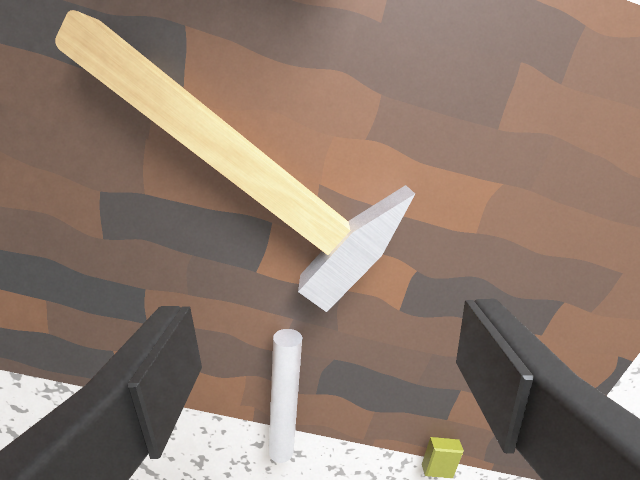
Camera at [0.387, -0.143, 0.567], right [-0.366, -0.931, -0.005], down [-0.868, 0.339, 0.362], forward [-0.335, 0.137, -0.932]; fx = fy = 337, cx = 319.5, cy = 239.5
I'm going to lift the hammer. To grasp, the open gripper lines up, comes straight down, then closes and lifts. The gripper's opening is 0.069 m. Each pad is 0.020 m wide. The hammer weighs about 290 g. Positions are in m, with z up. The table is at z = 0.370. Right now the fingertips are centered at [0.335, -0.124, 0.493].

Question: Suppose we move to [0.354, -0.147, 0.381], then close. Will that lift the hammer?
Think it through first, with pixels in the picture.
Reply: Open fingertips: [288, 169] and [414, 166]
Their height above the table: 0.011 m
Way in: a finger hits the hammer at [284, 188].
Answer: No.

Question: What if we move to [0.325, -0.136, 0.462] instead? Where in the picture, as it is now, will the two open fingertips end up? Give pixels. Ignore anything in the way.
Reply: [272, 294] and [467, 290]

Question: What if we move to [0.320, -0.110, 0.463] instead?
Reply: [211, 329] and [399, 325]

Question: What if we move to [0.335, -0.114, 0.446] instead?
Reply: [215, 270] and [388, 266]

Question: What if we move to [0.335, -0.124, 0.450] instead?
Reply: [235, 266] and [416, 262]
